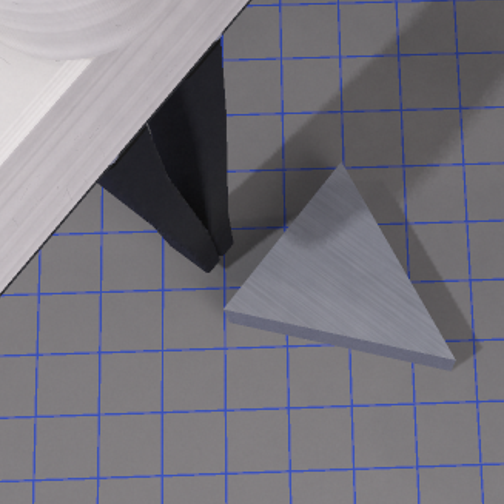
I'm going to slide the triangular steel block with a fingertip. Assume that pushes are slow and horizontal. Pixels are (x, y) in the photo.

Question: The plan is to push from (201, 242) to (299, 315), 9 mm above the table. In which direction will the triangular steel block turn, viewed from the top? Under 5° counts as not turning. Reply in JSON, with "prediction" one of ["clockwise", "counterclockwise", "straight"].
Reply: {"prediction": "counterclockwise"}
